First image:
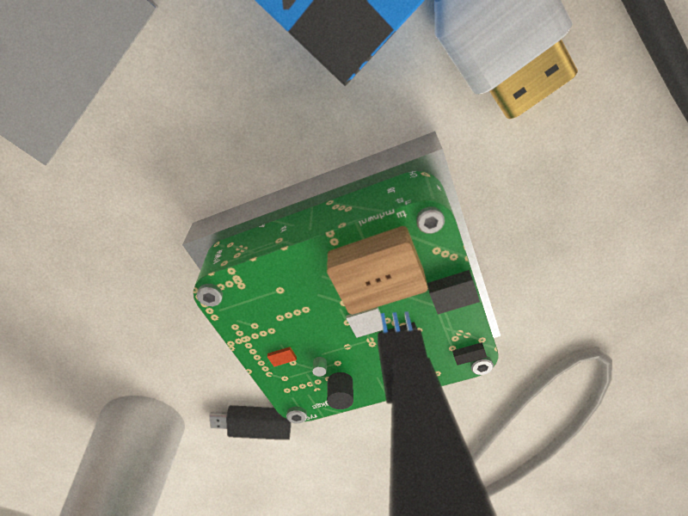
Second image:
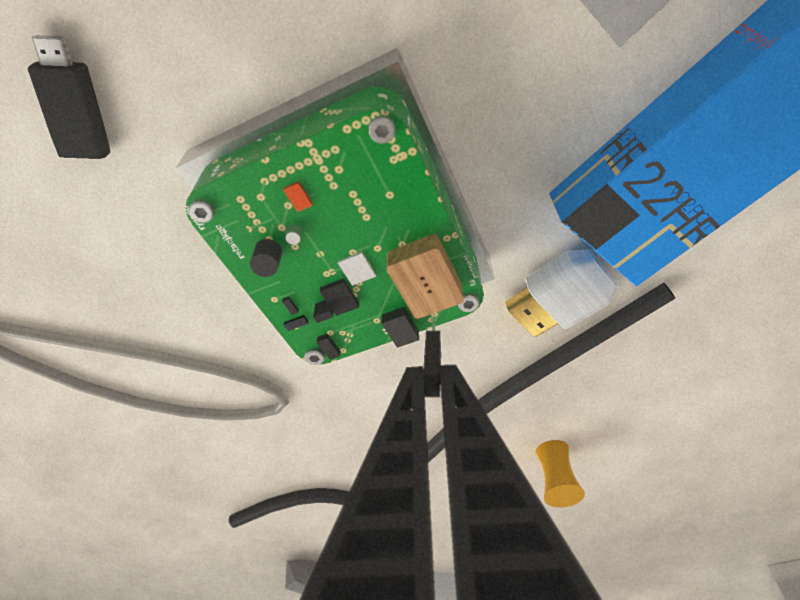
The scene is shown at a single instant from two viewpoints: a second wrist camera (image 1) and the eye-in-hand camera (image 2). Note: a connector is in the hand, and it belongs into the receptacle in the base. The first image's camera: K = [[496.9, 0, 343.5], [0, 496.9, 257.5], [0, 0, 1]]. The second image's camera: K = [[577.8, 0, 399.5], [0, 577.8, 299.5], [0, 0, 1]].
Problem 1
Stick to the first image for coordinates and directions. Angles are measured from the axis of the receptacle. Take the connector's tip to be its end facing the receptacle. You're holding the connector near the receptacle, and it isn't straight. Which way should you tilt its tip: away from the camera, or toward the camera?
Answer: away
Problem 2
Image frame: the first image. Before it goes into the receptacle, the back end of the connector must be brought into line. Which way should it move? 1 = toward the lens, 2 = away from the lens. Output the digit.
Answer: 1
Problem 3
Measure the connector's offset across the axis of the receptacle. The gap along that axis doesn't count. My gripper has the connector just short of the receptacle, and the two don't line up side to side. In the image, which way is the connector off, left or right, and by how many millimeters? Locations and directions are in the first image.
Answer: Right, 2.7 mm
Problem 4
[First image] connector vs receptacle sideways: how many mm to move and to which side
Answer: 2.7 mm, left
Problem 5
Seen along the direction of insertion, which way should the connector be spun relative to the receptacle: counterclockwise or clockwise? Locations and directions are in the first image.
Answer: It should be spun counterclockwise.
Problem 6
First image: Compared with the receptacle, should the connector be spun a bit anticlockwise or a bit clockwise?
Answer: anticlockwise
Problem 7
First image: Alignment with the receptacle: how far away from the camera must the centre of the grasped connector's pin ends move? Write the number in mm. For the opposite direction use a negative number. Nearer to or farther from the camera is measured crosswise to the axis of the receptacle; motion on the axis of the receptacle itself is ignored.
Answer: 1.2
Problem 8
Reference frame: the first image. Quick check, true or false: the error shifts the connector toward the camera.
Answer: True
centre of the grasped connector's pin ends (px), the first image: (394, 313)
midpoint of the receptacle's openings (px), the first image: (378, 280)
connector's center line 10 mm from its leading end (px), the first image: (401, 351)
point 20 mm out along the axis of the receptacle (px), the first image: (384, 341)
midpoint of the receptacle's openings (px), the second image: (426, 285)
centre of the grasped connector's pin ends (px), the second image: (434, 324)
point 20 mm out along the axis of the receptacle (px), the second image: (430, 334)
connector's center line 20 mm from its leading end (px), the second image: (431, 385)
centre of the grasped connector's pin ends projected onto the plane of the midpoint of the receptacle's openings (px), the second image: (431, 292)
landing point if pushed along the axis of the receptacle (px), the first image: (389, 275)
